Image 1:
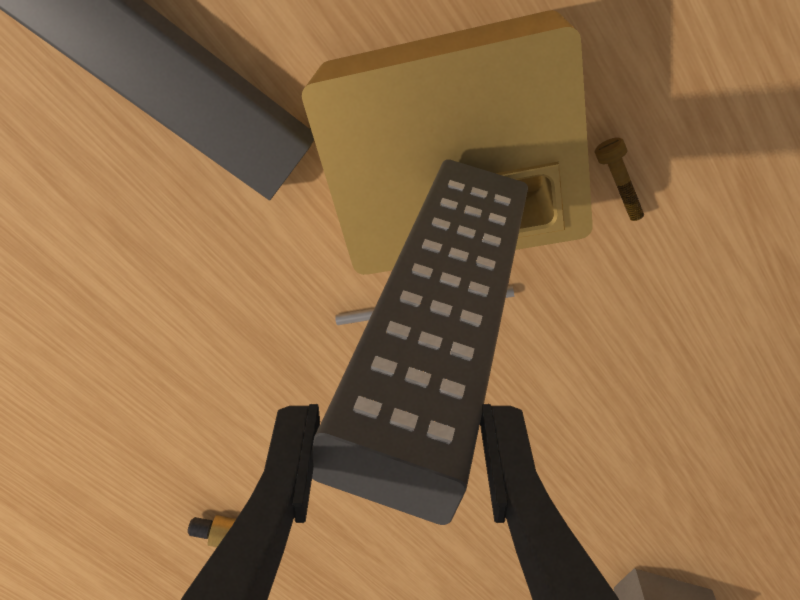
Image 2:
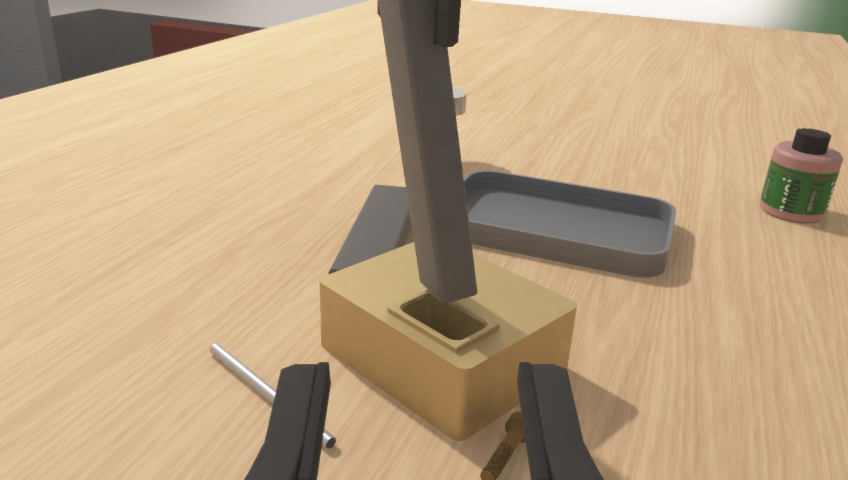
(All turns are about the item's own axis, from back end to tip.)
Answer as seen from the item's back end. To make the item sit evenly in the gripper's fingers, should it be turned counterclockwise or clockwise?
Counterclockwise
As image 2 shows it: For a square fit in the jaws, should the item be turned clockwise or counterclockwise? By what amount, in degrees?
Counterclockwise, 11.5°
